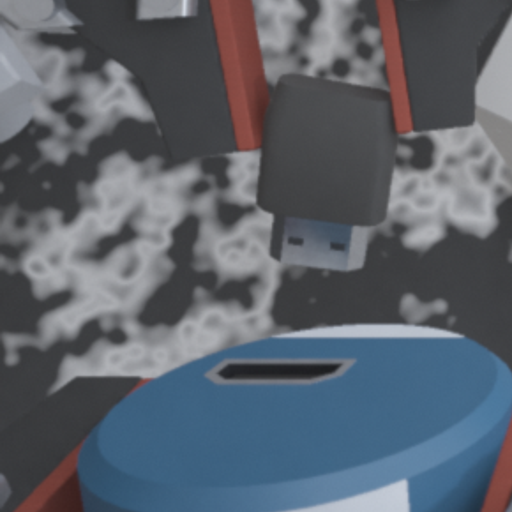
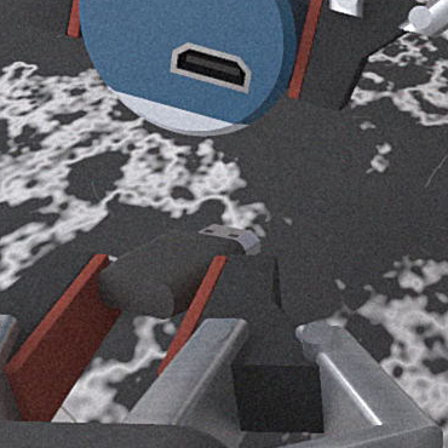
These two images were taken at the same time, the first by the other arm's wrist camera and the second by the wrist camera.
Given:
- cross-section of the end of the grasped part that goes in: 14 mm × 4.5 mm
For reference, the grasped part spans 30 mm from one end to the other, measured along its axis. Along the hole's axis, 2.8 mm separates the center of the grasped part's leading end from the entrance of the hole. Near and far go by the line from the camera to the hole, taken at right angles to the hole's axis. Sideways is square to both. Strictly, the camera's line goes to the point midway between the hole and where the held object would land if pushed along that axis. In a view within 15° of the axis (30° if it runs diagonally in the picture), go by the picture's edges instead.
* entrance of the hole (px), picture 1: [277, 371]
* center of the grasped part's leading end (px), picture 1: [316, 261]
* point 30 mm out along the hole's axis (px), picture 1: [249, 126]
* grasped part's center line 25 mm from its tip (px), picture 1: [334, 116]
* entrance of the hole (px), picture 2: [211, 66]
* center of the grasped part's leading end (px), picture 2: [233, 236]
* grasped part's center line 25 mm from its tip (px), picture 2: [153, 283]
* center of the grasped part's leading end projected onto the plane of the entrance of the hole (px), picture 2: [237, 230]
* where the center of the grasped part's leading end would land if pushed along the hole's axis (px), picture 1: [318, 278]
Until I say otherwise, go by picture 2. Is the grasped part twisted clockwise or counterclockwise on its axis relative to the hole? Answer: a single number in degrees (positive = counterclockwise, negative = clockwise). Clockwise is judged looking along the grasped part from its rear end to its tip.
14
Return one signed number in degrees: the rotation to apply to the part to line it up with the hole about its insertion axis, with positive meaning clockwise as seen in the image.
14
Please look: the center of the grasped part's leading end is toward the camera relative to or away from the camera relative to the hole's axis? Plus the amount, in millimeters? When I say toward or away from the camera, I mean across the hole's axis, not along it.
away, 25.7 mm
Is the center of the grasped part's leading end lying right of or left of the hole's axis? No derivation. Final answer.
right
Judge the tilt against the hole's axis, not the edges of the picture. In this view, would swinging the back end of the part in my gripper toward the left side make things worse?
Yes
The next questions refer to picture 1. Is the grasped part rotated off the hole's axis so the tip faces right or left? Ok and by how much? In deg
left, 10°
